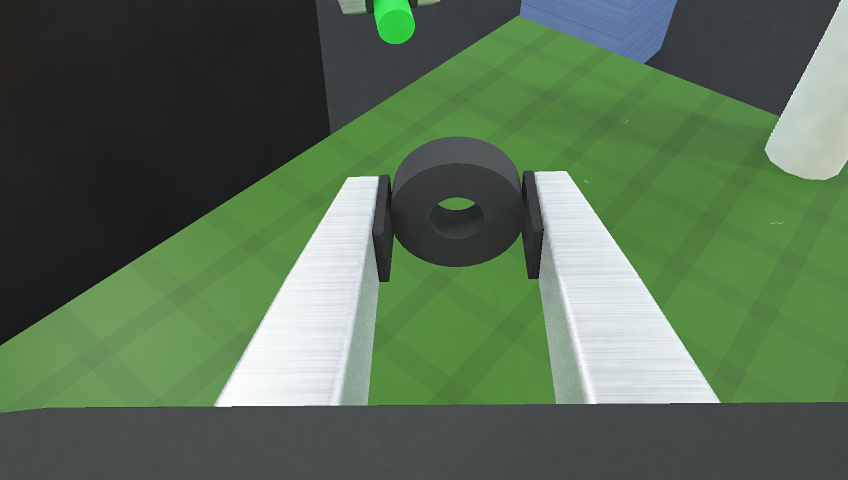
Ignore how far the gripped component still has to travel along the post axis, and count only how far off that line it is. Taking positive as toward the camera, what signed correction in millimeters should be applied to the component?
+2.0 mm
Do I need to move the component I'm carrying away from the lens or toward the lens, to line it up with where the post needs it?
I need to move it toward the lens.
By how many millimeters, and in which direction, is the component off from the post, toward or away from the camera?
2.0 mm away from the camera
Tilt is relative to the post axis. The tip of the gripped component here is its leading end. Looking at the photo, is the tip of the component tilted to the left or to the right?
To the right.
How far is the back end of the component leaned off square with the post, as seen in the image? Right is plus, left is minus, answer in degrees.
-9°
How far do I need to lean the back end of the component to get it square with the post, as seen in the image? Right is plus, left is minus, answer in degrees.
9°
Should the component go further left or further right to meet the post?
left
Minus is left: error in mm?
3.3 mm
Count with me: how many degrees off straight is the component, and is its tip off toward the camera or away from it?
10 degrees, away from the camera.
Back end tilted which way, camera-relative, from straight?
Toward the camera.
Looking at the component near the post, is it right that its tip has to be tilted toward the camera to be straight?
Yes
